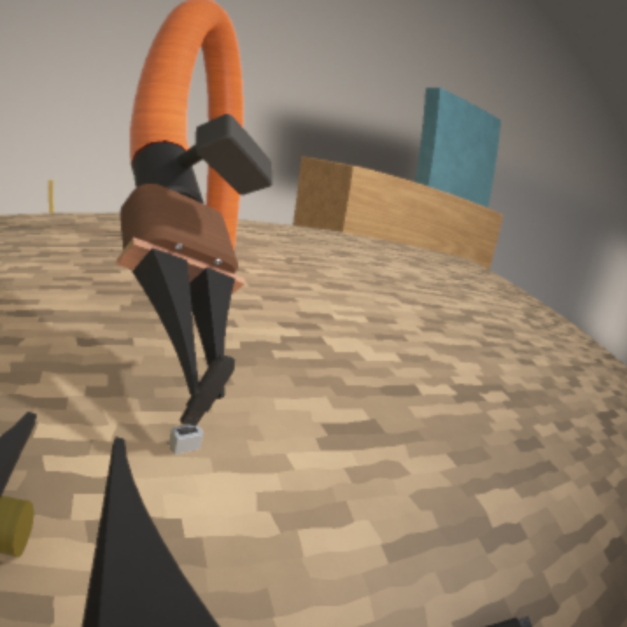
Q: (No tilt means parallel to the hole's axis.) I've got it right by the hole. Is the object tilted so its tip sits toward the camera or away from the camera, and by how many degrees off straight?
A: Tip toward the camera, 11°
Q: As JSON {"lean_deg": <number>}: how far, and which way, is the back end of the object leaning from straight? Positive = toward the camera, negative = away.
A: {"lean_deg": -11}
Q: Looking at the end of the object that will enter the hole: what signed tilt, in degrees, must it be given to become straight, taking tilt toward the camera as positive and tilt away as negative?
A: -11°
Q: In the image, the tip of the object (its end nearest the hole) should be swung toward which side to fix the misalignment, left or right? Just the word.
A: right
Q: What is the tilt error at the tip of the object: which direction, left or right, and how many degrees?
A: Left, 18°
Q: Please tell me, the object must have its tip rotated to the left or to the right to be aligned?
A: To the right.
